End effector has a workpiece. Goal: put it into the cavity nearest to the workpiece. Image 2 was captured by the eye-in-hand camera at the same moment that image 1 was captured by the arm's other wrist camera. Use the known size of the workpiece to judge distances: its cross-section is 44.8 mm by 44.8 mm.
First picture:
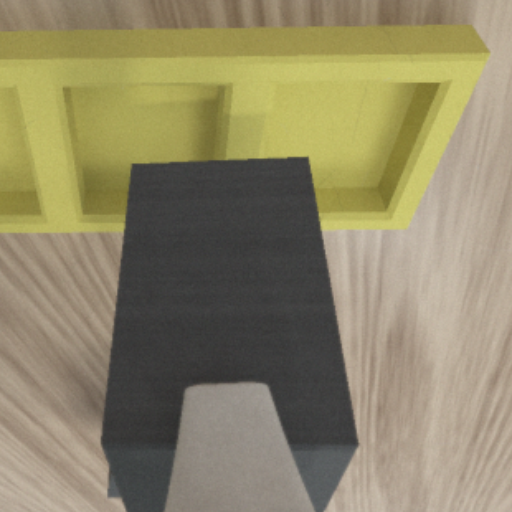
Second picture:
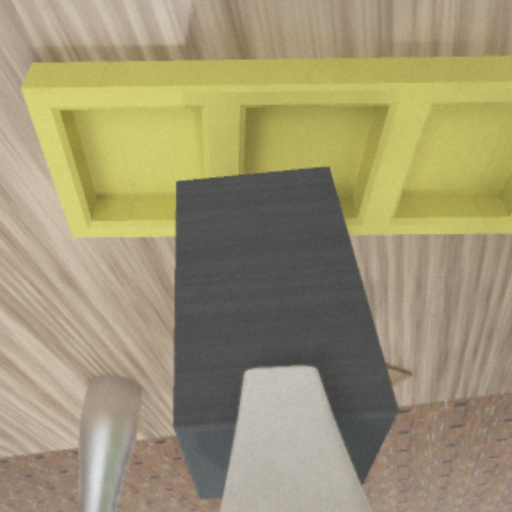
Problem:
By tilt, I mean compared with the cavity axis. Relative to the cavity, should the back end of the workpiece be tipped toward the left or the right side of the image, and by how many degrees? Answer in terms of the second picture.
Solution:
Toward the left side, 3 degrees

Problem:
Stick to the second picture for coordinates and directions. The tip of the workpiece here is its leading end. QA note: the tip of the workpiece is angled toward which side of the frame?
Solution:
Left

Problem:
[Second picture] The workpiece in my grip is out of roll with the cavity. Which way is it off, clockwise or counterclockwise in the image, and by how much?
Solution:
Counterclockwise, by 4°.

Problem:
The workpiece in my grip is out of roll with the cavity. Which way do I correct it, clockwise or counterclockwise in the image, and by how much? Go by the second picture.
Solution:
Clockwise, by 4°.

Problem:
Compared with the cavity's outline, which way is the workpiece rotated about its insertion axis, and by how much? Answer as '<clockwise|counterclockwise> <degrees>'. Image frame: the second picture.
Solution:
counterclockwise 4

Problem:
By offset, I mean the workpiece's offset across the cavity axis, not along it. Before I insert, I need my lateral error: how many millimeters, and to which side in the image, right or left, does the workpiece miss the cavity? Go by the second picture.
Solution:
20.7 mm, left

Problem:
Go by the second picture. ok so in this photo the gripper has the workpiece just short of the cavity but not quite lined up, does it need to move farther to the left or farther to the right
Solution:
farther to the right

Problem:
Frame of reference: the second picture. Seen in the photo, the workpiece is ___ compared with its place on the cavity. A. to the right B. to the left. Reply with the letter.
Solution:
B
